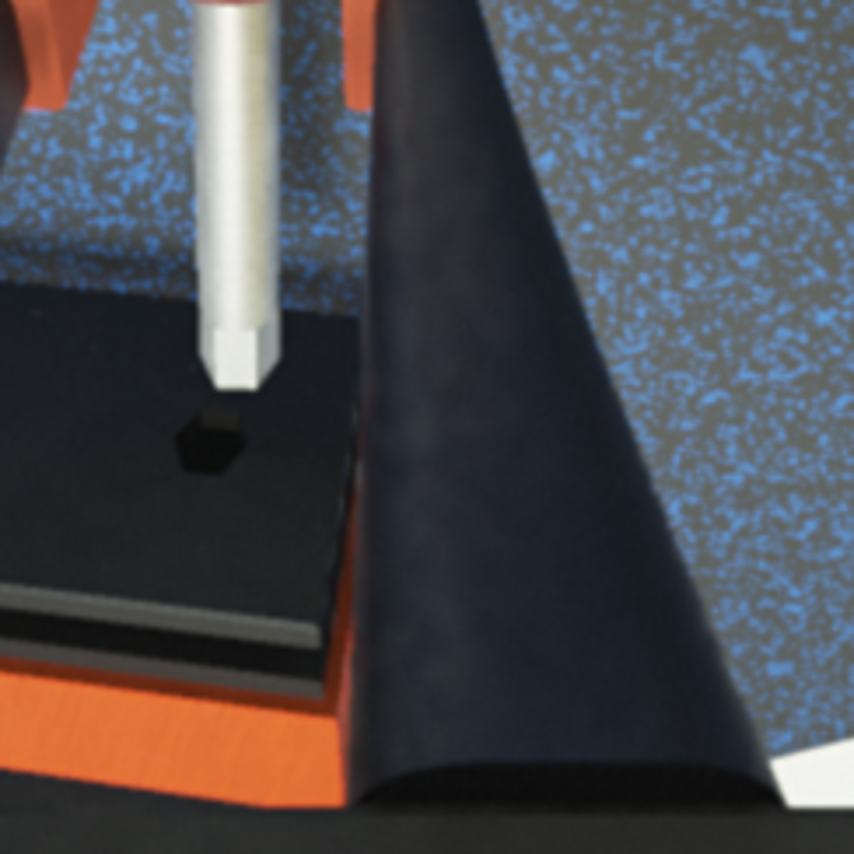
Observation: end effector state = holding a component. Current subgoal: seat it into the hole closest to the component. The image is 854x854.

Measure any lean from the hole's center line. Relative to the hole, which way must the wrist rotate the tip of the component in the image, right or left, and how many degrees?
Right, 4 degrees
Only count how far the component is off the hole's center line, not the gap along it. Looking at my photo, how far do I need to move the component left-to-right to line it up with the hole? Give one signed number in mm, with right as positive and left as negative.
-4.5 mm
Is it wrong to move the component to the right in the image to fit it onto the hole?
Yes
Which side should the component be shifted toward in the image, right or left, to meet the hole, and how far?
Left, 4.5 mm
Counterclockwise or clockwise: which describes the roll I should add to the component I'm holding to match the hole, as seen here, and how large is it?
Clockwise, 7°.
